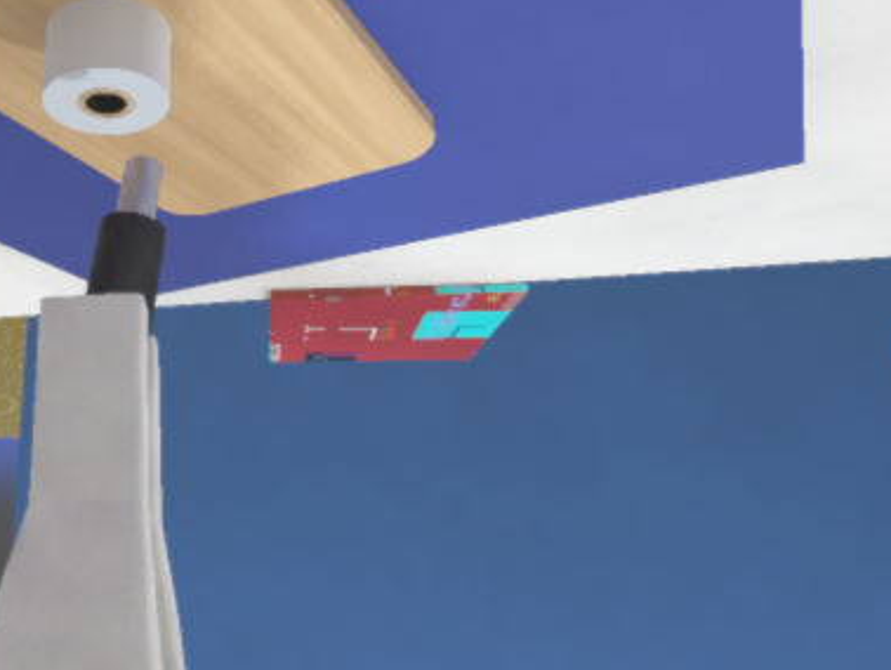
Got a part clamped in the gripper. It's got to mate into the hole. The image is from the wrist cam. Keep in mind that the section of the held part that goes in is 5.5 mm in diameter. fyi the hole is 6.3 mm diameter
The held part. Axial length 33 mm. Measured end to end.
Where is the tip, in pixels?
(144, 162)
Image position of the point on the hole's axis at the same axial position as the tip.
(103, 170)
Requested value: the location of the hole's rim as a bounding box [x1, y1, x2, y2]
[85, 92, 127, 114]
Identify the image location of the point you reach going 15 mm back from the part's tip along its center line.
(128, 254)
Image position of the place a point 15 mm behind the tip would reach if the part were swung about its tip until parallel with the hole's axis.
(143, 261)
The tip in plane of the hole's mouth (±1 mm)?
No
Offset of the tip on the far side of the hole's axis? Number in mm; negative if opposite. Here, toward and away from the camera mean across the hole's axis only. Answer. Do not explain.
-3
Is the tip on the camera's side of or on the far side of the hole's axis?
Camera's side
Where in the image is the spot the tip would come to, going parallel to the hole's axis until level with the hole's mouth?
(146, 94)
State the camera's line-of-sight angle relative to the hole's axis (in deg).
59
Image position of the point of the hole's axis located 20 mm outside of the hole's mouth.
(101, 227)
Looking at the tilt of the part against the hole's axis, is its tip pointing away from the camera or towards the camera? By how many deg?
7 degrees away
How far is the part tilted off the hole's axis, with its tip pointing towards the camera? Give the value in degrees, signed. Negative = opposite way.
-7
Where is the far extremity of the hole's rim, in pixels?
(106, 114)
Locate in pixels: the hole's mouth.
(106, 103)
